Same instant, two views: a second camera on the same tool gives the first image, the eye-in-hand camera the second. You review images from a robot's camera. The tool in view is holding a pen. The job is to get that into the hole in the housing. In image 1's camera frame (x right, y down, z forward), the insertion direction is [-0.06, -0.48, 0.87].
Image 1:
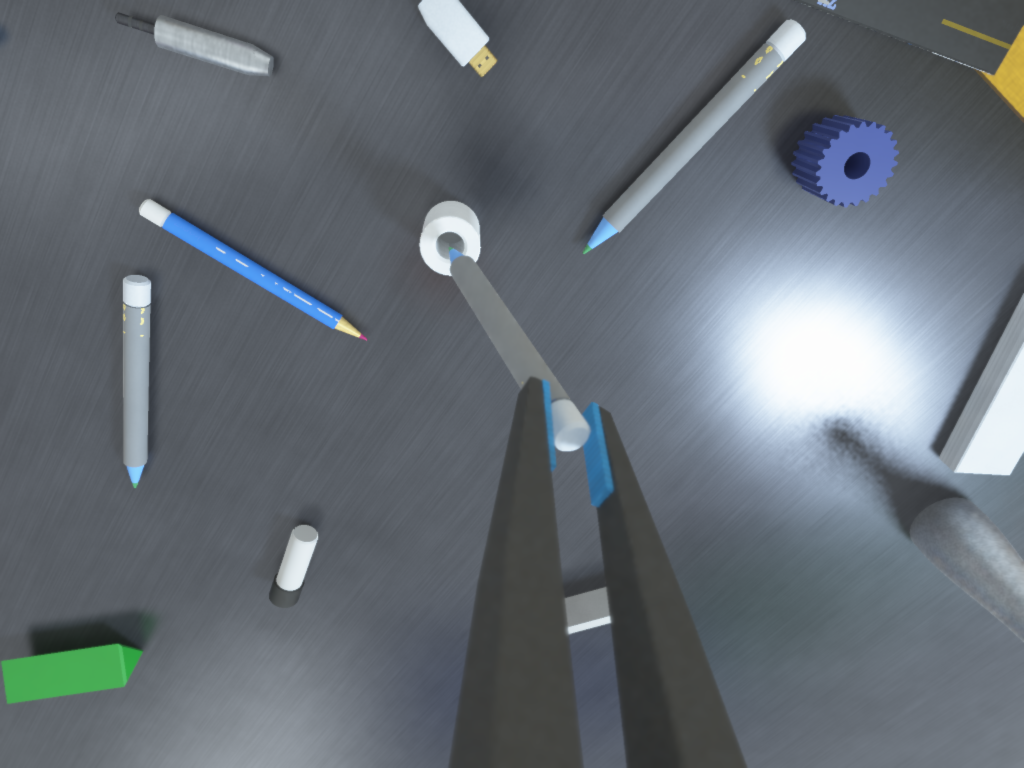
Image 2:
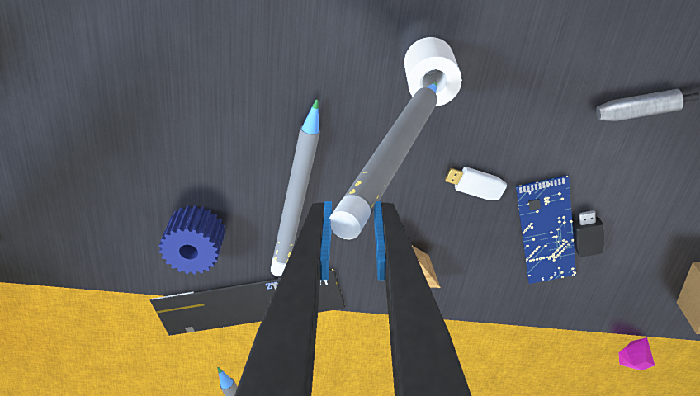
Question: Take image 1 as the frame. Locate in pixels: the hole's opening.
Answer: (450, 246)
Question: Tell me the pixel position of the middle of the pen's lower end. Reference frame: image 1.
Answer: (449, 247)
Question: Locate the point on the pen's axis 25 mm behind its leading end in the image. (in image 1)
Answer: (470, 279)
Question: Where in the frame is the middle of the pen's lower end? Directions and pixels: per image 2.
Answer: (435, 83)
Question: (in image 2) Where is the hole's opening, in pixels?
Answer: (435, 82)
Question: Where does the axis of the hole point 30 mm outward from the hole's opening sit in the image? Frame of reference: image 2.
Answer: (443, 113)
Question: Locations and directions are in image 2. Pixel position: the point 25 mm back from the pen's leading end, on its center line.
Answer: (420, 107)
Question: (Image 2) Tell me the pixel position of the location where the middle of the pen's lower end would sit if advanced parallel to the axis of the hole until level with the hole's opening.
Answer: (435, 82)
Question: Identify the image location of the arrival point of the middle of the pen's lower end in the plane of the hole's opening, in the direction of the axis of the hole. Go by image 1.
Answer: (449, 246)
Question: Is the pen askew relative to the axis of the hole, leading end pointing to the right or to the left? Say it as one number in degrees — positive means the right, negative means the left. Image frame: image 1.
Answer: -18.9
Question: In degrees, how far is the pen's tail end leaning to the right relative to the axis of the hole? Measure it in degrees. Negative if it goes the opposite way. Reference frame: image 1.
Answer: 18.9
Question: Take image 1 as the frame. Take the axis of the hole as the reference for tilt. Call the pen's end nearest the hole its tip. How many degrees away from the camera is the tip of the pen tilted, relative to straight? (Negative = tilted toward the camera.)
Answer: -7.4°
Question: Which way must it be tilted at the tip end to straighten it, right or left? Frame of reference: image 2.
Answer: left
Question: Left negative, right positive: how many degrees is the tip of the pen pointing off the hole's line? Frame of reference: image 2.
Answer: 19.1°
